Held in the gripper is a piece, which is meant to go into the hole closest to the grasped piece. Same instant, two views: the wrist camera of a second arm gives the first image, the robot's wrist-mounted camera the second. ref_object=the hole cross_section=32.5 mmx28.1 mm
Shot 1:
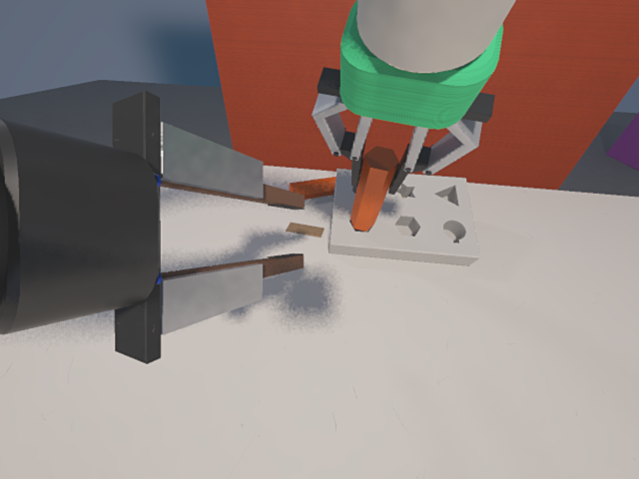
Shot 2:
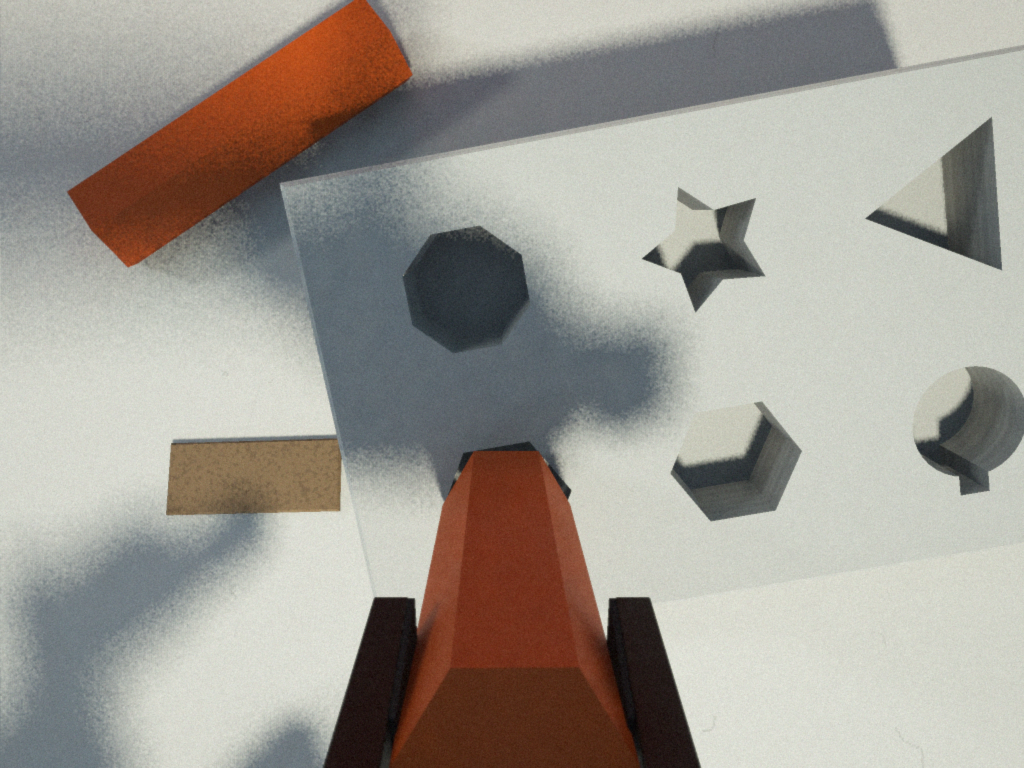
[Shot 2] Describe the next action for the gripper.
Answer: Roll the piece 10 degrees counterclockwise, as seen from its rear end. Then slide it straight in.
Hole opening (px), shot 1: [362, 222]
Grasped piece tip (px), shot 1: [362, 220]
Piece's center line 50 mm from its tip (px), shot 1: [370, 196]
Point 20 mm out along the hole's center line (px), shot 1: [364, 213]
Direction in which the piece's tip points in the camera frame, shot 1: [-0.01, 0.46, 0.89]
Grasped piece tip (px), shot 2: [506, 504]
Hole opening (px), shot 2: [506, 501]
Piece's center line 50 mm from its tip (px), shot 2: [509, 587]
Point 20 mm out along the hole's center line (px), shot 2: [506, 531]
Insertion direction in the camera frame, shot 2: [0.00, -0.20, 0.98]
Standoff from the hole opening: 2.5 mm
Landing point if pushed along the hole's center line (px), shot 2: [506, 501]
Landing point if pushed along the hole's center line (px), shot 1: [362, 221]
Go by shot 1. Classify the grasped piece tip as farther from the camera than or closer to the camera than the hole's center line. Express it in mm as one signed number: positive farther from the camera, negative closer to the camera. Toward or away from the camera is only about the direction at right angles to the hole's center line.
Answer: 0.1
